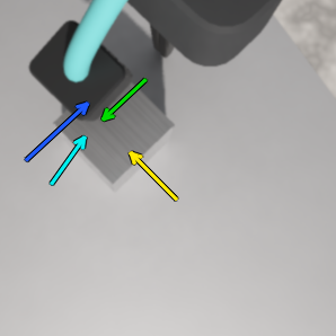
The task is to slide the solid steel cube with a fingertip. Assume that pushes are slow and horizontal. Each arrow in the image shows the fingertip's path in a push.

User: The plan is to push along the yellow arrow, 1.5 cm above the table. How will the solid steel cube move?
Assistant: It slides along with almost no turn.
